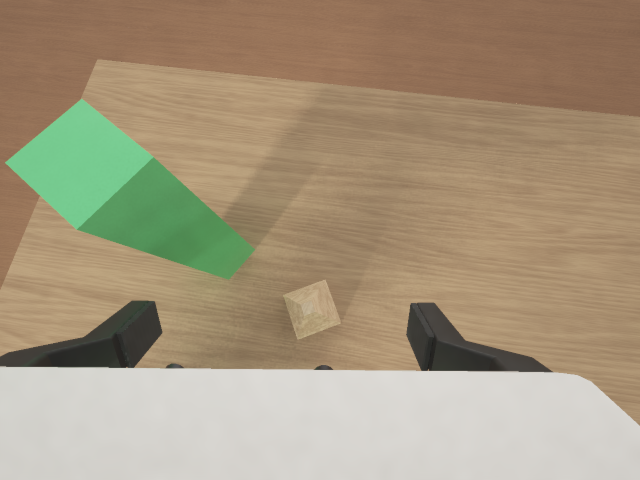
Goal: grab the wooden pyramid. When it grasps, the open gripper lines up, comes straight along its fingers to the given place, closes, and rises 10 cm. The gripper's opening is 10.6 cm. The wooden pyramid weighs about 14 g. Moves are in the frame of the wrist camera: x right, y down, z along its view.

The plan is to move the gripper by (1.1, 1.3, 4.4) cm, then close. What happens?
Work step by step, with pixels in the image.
Open fingertips: (221, 317) and (401, 318)
Their height above the table: 2.9 cm
Way in: clear.
The fingers overlap it by 1.4 cm from their tips.
Width at the pads: 2.0 cm
Once gripped, the pads press on it about 20° from head-on.
Weight: about 14 g
Center of mass: (310, 308)
The pads can hold that.
Answer: It's held firmly, and lifts cleanly.

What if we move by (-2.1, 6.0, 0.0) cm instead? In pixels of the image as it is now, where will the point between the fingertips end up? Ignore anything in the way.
(235, 459)

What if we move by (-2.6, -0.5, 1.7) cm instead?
(235, 297)

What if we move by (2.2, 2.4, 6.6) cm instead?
(330, 325)

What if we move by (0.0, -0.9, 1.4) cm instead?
(287, 289)

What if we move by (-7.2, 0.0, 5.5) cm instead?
(179, 293)

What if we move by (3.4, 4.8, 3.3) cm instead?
(352, 389)
